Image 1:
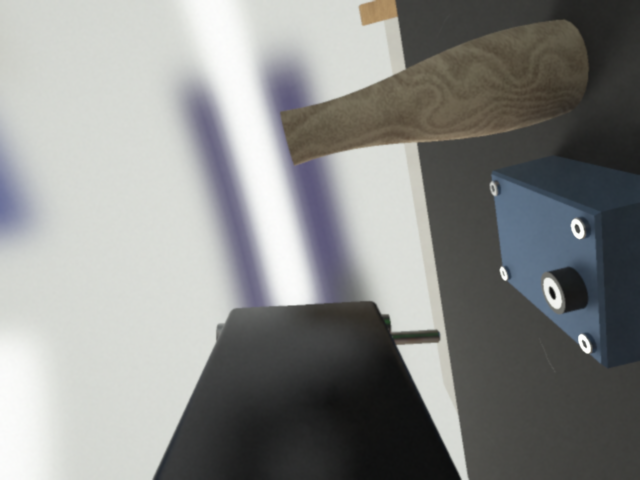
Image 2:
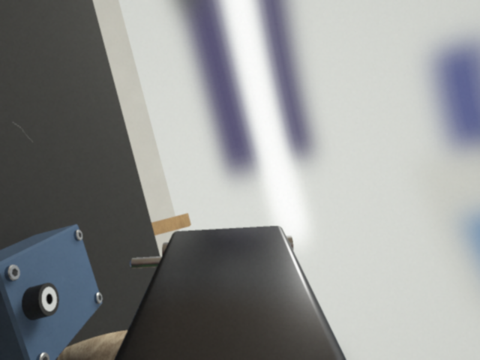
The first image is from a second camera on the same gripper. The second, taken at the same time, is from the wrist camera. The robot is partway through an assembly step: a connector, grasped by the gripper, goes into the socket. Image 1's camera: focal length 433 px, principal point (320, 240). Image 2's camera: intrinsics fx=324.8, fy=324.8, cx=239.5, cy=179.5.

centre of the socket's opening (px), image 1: (552, 293)
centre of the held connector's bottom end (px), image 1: (439, 335)
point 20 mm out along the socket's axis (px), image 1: (485, 309)
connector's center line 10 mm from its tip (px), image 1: (406, 337)
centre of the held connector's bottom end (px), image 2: (131, 263)
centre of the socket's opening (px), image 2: (49, 298)
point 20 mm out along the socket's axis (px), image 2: (98, 285)
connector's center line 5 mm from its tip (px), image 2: (143, 262)
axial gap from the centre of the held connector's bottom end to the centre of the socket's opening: 34.6 mm
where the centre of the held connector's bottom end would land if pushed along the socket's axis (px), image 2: (45, 285)
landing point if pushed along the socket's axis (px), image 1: (553, 308)
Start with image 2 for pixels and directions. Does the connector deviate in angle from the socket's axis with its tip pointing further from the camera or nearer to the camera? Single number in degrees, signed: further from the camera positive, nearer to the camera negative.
-3
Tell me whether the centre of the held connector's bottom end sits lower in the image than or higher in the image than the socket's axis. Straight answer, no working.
higher
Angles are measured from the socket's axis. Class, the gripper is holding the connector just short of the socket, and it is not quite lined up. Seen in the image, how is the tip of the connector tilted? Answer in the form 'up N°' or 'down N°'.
up 11°
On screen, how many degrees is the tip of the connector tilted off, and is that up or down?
11°, up
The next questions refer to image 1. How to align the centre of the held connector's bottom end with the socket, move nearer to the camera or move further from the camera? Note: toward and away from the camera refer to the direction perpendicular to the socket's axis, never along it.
nearer
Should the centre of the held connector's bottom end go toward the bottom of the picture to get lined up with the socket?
no
